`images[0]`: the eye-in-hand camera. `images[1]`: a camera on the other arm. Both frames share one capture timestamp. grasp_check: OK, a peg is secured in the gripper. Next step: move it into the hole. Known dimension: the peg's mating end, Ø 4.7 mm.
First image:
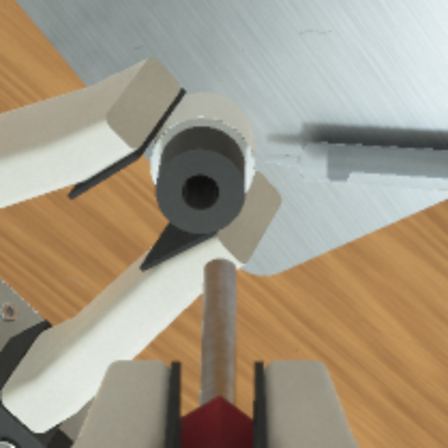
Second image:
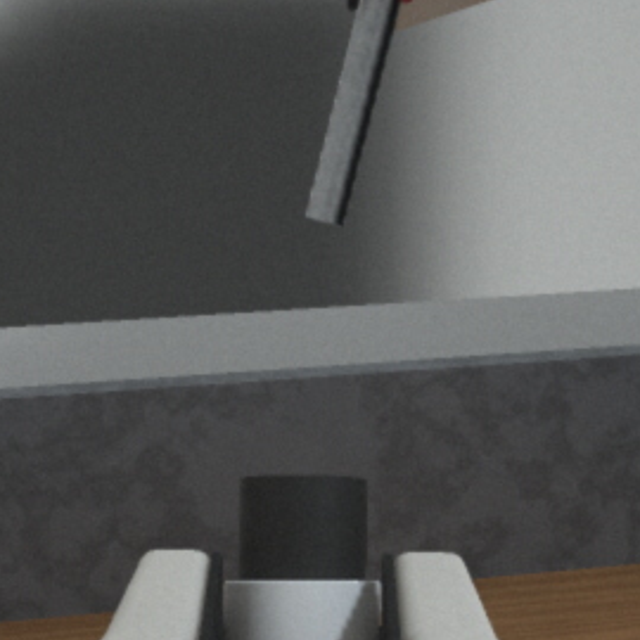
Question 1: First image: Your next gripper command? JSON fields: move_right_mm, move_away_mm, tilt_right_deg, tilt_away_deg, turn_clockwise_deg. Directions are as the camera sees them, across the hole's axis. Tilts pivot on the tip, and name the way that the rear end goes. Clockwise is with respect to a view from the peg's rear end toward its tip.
{"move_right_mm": -3.6, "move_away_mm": 0.5, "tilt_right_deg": -1, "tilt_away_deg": -19, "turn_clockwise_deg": 0}
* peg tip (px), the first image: [220, 270]
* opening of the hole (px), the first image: [200, 192]
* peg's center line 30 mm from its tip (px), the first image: [217, 438]
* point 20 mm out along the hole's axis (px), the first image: [196, 242]
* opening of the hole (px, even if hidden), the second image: [303, 480]
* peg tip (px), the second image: [324, 221]
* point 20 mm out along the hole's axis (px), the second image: [305, 306]
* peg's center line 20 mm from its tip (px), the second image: [368, 50]
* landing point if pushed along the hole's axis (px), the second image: [322, 482]
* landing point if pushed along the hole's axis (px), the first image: [223, 190]
